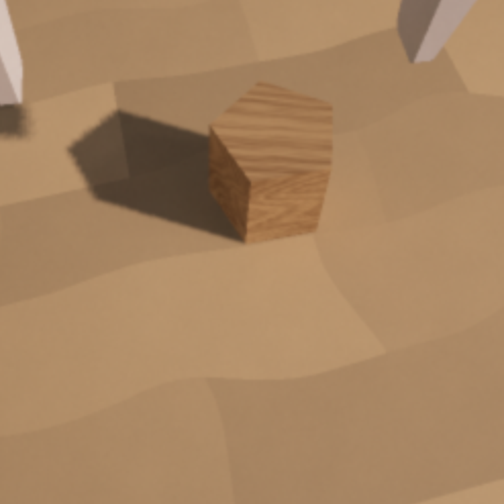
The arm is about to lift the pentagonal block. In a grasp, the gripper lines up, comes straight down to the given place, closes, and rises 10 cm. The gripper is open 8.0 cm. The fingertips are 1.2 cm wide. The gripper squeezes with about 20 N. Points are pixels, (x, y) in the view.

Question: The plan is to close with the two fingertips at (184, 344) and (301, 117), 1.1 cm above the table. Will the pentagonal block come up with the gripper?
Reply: Yes.
